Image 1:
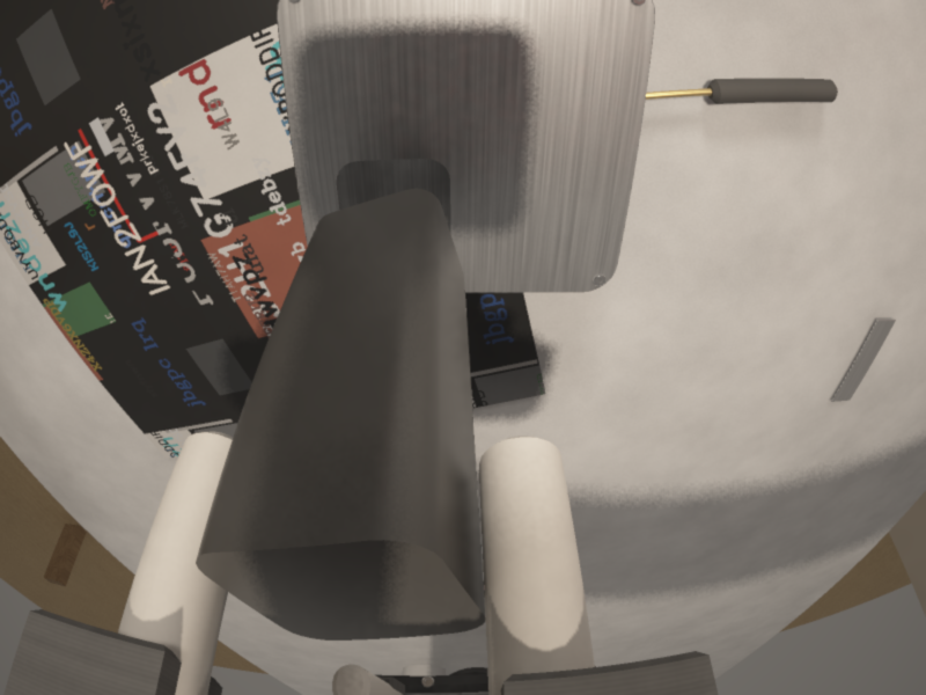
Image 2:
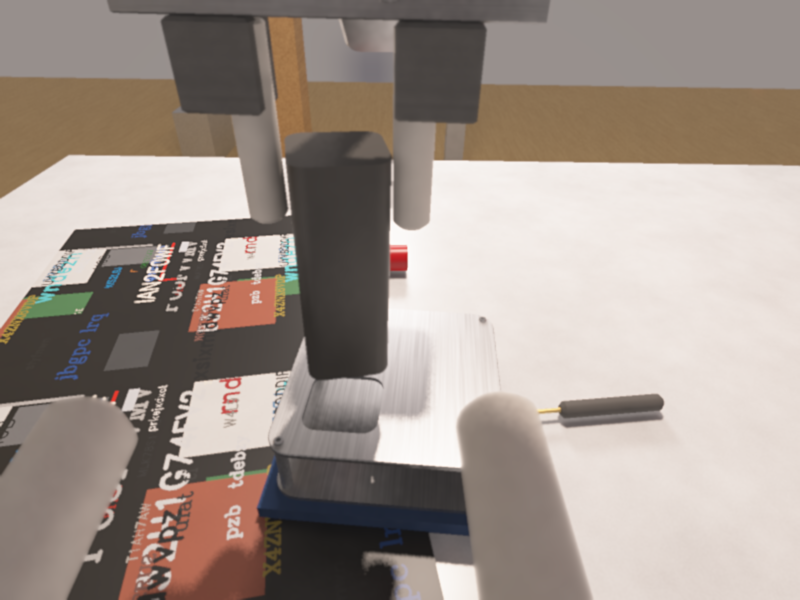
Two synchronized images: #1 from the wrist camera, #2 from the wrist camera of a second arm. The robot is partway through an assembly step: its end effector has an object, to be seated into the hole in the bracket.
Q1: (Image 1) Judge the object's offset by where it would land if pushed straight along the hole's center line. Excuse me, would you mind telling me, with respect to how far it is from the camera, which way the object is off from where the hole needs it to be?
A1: Too near the camera
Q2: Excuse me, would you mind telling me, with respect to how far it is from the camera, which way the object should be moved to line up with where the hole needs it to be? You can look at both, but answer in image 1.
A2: Farther from the camera
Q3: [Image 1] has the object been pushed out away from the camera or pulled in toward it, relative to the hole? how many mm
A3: pulled in toward the camera, 2.0 mm
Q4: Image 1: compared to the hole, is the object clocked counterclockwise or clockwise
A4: counterclockwise
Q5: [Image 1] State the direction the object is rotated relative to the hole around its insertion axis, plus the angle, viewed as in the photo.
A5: counterclockwise, 15°
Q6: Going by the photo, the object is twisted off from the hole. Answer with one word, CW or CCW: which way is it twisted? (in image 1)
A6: CCW
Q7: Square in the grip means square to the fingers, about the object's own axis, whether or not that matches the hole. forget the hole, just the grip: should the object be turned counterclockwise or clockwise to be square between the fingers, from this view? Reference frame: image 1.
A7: clockwise
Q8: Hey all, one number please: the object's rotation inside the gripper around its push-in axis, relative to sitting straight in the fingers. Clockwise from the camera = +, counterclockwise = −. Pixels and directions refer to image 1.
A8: -15°
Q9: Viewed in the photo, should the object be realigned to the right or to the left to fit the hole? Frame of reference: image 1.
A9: Left
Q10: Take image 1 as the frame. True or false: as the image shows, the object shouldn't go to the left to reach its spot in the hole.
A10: False
